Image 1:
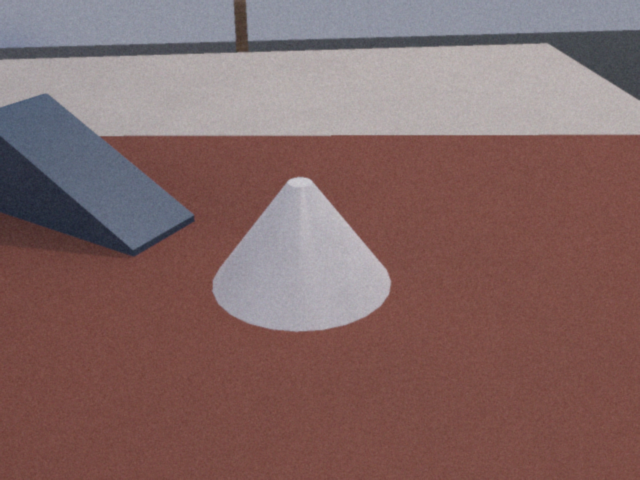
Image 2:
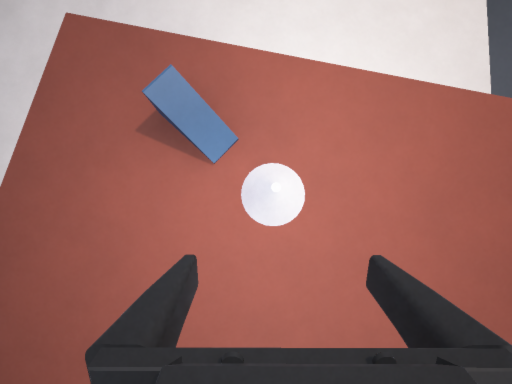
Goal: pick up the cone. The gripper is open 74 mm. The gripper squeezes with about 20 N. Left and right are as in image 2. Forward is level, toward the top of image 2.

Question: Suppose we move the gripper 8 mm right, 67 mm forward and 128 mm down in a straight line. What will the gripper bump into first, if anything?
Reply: Nothing
